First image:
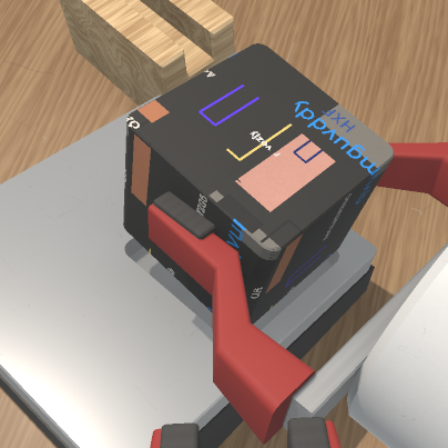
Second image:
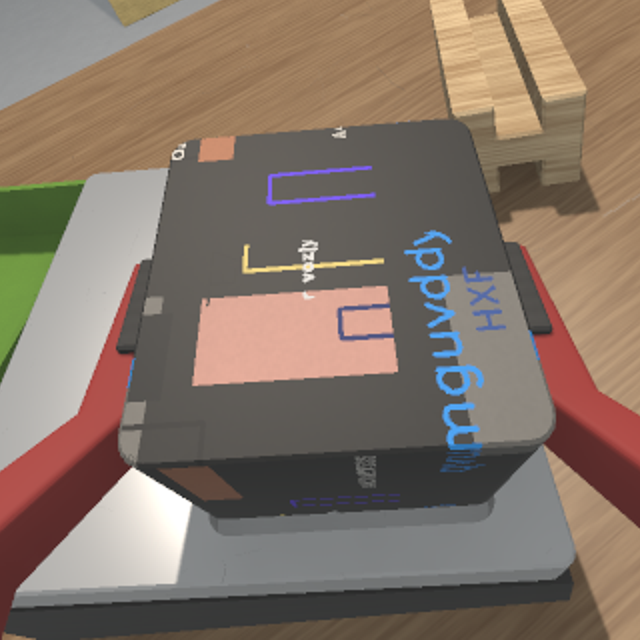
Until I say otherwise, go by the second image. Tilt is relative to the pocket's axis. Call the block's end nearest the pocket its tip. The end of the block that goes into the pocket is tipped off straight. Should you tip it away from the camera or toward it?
toward
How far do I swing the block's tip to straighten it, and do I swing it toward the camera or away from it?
7°, toward the camera
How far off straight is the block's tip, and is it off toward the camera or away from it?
7°, away from the camera
